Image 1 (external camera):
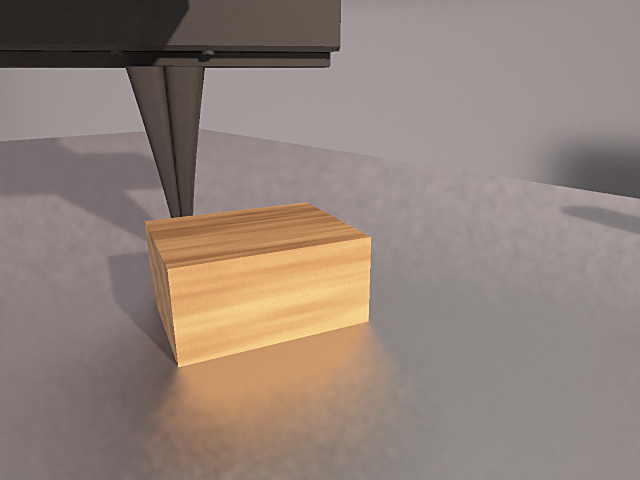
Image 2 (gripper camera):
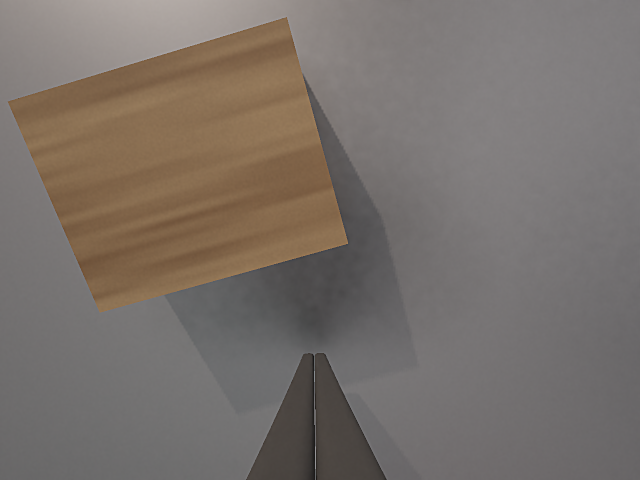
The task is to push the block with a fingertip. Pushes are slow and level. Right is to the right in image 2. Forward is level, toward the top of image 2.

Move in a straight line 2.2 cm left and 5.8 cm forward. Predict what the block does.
It slides, and turns counterclockwise by about 20° (seen from above).

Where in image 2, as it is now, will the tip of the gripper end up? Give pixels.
(235, 185)

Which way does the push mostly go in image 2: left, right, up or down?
up

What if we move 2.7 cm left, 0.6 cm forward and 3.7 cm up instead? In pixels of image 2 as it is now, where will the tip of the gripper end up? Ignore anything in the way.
(187, 440)
